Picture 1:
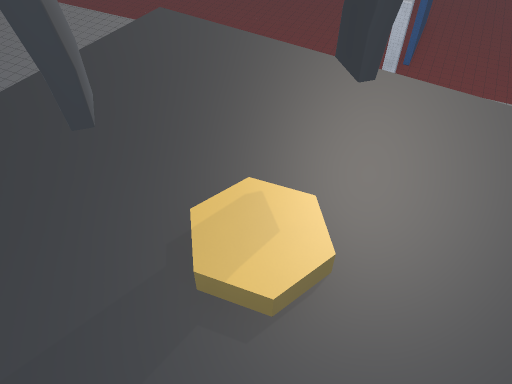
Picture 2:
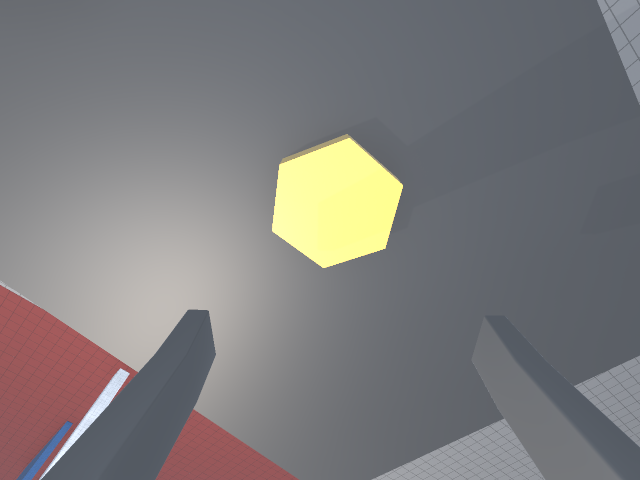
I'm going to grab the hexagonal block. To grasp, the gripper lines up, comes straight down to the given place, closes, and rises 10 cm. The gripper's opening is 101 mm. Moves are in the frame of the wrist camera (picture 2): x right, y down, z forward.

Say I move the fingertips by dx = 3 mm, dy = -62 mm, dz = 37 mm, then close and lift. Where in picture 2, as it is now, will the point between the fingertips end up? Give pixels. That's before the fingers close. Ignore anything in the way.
(344, 190)

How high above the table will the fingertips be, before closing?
4 mm

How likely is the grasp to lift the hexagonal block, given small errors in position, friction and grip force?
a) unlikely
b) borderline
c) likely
c

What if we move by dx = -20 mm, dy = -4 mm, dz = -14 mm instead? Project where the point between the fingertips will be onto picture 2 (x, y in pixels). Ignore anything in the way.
(289, 338)

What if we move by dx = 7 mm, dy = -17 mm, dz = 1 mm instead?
(363, 291)

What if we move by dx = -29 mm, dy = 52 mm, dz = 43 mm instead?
(281, 413)

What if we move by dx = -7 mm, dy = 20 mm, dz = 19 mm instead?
(326, 369)

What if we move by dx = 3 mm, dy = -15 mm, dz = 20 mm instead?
(348, 289)

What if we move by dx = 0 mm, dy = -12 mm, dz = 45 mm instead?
(338, 286)

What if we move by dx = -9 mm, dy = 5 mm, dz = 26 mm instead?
(320, 330)

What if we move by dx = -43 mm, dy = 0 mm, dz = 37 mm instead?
(251, 314)
